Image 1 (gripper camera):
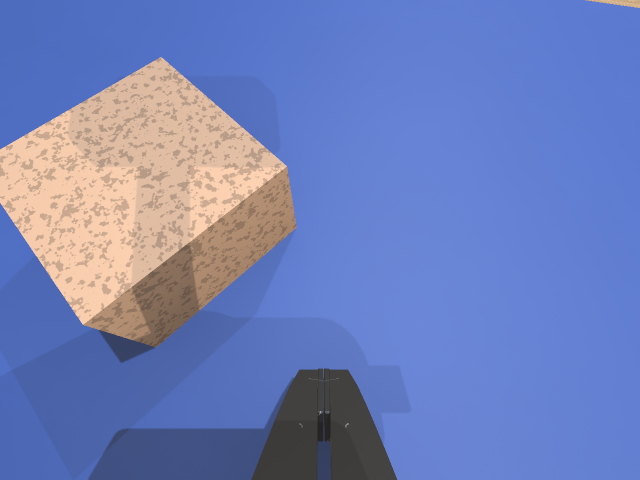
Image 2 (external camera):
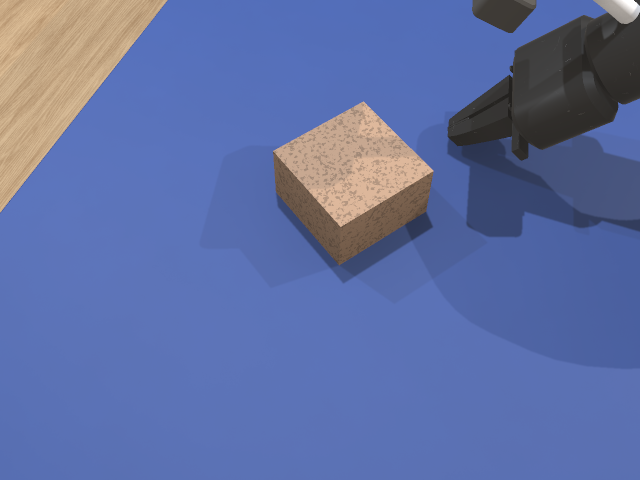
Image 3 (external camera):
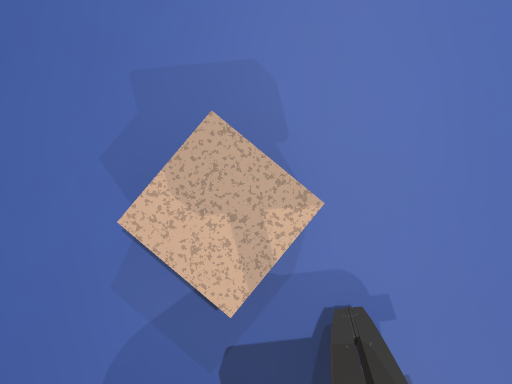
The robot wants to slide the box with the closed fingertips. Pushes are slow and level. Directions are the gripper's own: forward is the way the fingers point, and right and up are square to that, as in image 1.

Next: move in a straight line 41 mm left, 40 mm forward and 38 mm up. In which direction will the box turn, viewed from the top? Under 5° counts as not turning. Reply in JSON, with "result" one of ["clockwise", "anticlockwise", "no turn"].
{"result": "anticlockwise"}
